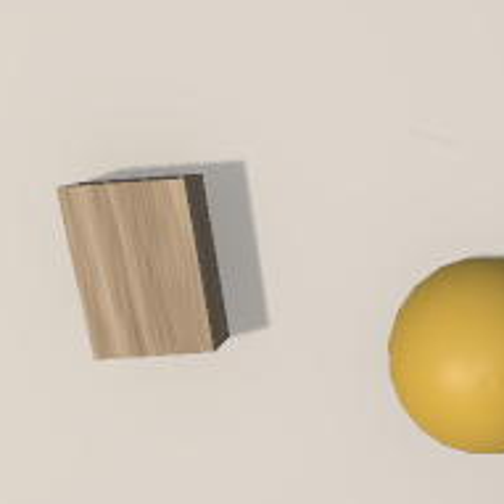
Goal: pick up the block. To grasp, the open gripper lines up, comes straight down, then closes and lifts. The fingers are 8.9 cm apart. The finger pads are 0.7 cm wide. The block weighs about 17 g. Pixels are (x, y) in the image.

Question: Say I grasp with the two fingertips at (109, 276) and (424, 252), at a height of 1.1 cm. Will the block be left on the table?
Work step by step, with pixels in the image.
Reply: Way in: a finger hits the block at (85, 276).
Answer: Yes.
